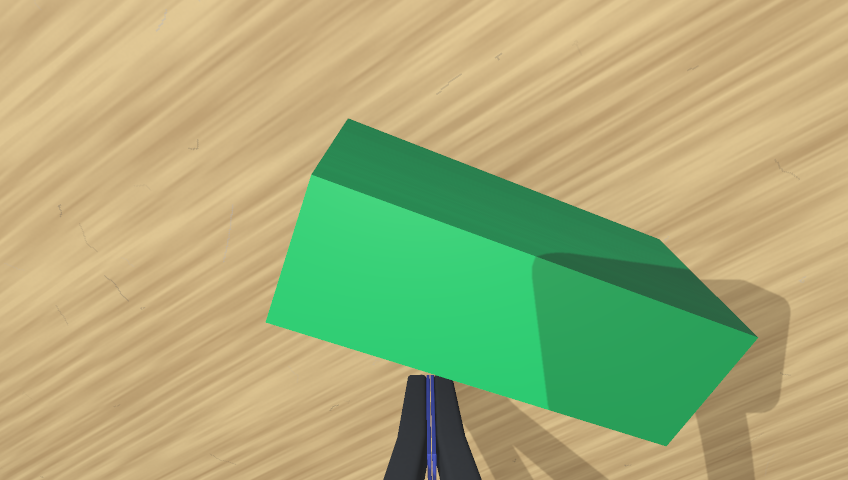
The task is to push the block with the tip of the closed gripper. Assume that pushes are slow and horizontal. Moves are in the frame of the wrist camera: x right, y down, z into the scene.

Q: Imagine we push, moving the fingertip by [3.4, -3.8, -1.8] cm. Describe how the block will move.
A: It slides, and turns counterclockwise by about 35° (seen from above).
